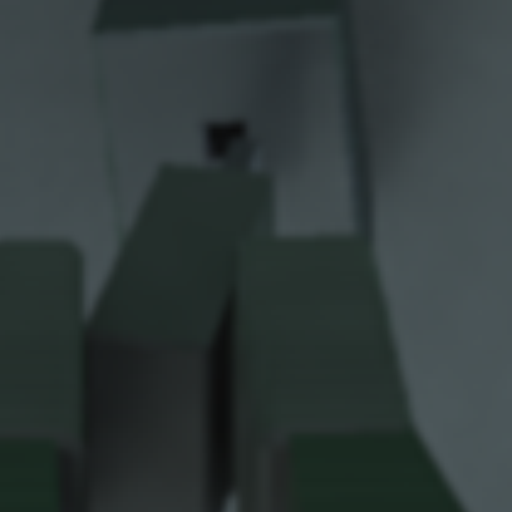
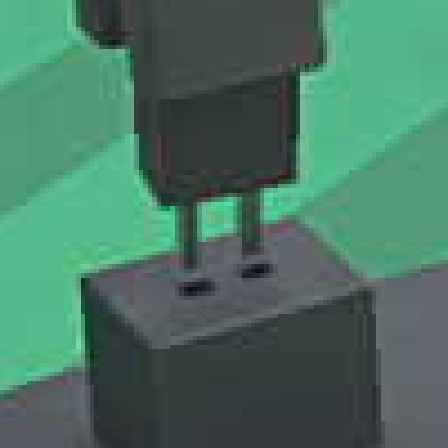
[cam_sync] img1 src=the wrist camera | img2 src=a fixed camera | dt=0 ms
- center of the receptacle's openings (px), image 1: [232, 184]
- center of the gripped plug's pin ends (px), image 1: [246, 193]
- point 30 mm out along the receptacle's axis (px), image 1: [192, 492]
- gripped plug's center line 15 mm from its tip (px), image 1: [190, 335]
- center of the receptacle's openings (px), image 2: [224, 277]
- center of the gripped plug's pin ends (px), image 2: [218, 258]
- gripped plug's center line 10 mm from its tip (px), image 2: [217, 152]
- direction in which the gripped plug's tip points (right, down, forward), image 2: [0.00, 0.81, 0.59]
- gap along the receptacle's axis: 1.3 mm
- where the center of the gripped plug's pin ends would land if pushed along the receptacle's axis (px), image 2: [219, 273]
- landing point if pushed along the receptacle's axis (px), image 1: [247, 182]

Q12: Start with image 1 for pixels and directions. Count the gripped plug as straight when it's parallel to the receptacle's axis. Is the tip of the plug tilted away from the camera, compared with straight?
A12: No

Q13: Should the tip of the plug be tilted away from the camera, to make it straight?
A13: Yes

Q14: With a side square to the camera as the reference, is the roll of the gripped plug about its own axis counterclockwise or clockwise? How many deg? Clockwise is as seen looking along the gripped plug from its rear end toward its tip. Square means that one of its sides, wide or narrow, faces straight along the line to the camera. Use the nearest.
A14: 19° counterclockwise

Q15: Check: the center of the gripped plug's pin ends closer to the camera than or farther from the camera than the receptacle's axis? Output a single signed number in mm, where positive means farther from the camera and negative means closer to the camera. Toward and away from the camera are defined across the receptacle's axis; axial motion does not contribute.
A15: -0.3

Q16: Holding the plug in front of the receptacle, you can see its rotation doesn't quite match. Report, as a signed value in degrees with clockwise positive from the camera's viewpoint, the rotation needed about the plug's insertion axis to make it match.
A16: -7 degrees

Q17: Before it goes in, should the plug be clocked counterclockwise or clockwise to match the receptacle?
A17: counterclockwise

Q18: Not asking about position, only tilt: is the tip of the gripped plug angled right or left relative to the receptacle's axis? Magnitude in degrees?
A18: 8° right
